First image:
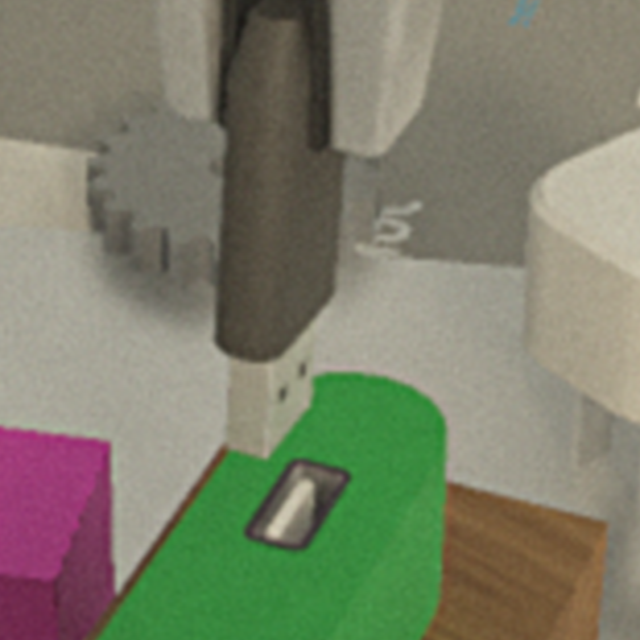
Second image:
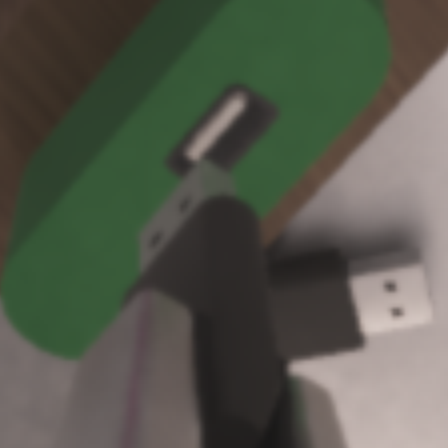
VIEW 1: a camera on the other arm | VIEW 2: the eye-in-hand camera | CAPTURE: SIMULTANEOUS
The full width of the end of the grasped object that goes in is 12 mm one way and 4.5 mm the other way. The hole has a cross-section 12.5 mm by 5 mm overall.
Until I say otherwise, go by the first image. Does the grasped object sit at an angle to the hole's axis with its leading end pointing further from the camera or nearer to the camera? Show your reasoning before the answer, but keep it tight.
If it were straight, the grasped object would be seen about 53° from end-on
It's seen about 59° from end-on
Its back end leans 59 - 53 = 6° further from the camera, so its leading end points nearer to the camera
So: nearer

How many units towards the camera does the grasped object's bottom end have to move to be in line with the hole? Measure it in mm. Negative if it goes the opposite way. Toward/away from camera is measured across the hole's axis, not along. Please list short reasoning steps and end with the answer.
The first image: leading end at (267, 426), hole at (298, 504)
The second image: leading end at (185, 205), hole at (221, 137)
Let g be the gap along the axis, d the offset away from the first image's camera, and s the offset to the right in the first image
s ≈ -3.1 mm
In the first image it looks 7.6 mm out along the axis: 0.78 g + 0.62 d = 7.6
In the second image it looks 7.6 mm out along the axis: 0.54 g - 0.82 d + 0.18 s = 7.6
Solving: g = 11.6 mm, d = -2.3 mm
So: -2.3

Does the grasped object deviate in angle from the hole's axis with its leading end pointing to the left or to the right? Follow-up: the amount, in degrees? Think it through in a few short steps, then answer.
Leading end at (267, 426)
30 mm back along its center line: (286, 154)
If it were straight, that would be at (270, 170)
The difference has a component of 15.4 px to the right
At about 10.63 px/mm, that's 15.4 / 10.63 = 1.4 mm
Its back end leans asin(1.4 / 30) = 3° that way, so its leading end points to the left
So: left, 3 degrees

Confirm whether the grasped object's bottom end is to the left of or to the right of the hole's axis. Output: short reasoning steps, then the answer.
Leading end at (267, 426), hole at (298, 504)
Gap along the axis ≈ 11.6 mm
Pushed straight in, it lands at (267, 518)
Its miss has a component of 30.9 px to the left
Scale that way ≈ 9.85 px/mm
Offset = 30.9 / 9.85 = 3.1 mm
So: left

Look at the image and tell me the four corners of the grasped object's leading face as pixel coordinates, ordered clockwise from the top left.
(269, 393), (311, 404), (266, 460), (223, 449)

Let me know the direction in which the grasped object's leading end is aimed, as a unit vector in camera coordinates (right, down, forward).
[-0.05, 0.89, 0.45]

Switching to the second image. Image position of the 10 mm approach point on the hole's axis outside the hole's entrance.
(219, 187)

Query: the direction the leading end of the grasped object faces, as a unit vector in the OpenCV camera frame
[-0.04, -0.42, 0.90]

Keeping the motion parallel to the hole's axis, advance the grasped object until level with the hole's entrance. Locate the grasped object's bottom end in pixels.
(190, 148)

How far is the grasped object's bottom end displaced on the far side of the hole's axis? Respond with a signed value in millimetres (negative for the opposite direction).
+1.6

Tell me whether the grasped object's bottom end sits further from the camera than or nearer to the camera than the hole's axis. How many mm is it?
further, 1.6 mm

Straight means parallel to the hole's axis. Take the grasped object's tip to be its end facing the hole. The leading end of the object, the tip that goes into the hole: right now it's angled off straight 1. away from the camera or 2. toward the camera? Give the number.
1

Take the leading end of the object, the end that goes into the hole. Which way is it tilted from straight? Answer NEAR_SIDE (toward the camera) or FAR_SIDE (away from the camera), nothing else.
FAR_SIDE
